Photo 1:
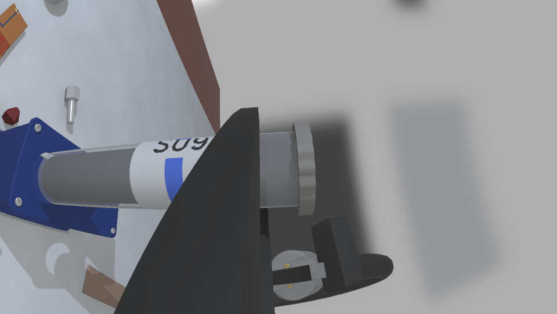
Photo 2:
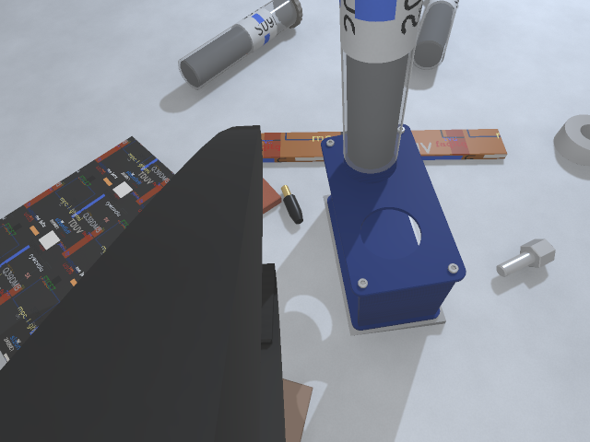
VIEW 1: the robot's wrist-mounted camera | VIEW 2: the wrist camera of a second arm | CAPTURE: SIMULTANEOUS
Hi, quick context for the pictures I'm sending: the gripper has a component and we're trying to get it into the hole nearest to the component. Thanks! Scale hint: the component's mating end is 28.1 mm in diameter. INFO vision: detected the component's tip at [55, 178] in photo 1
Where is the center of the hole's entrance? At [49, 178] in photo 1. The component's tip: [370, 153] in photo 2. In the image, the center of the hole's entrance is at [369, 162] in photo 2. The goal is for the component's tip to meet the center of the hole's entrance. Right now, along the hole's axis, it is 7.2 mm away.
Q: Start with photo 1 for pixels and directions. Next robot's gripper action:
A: It's lined up and straight, so guide it straight in.
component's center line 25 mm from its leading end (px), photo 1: [83, 177]
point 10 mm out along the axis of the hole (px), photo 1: [58, 178]
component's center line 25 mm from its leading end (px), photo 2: [372, 118]
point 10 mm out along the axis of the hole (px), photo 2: [370, 150]
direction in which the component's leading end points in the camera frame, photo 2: [0.13, 0.51, 0.85]
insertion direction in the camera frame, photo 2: [0.14, 0.51, 0.85]
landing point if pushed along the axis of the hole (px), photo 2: [369, 162]
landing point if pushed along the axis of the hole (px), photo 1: [49, 178]
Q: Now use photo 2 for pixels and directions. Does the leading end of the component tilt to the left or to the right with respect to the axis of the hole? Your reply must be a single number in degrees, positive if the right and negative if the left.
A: 0
